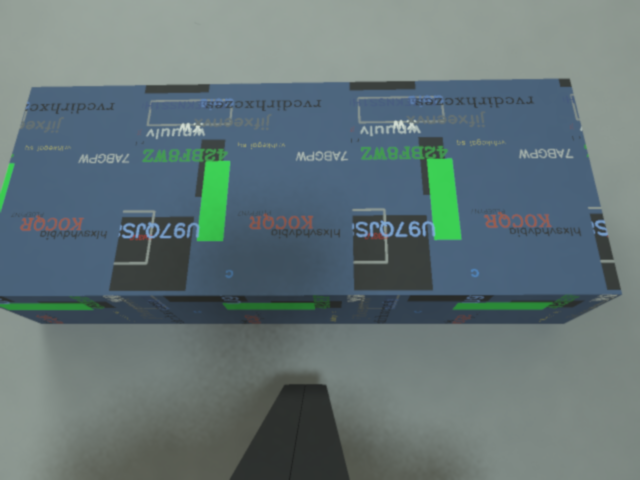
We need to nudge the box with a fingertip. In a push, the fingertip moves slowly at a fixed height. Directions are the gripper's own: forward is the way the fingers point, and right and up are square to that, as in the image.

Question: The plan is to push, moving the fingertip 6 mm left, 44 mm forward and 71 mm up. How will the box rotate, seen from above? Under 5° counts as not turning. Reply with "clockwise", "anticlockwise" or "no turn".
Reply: no turn

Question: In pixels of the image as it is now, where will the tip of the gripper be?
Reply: [294, 172]

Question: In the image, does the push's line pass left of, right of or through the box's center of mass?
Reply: Through it
